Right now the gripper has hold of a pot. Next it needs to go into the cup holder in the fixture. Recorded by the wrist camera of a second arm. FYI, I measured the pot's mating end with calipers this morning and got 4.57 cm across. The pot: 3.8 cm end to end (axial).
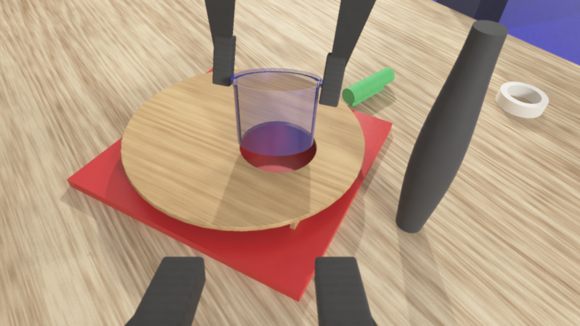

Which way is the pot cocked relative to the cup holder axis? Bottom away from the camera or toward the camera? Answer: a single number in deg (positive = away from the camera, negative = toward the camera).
-18
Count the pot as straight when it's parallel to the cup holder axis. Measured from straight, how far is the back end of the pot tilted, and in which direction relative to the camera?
18°, away from the camera
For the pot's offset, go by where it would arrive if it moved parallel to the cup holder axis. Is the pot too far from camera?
No
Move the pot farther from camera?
Yes
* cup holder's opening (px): (278, 145)
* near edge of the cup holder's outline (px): (277, 172)
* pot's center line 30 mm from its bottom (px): (276, 91)
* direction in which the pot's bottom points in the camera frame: [-0.03, 0.90, 0.44]
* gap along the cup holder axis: 10 mm
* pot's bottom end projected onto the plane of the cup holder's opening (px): (275, 151)
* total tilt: 18 deg
